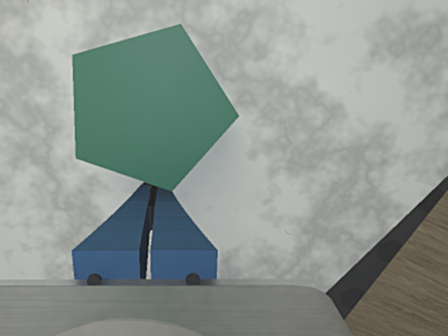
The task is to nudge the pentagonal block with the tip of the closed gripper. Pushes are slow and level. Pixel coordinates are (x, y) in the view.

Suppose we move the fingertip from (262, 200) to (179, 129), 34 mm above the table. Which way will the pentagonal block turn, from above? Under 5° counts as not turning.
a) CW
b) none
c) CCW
b
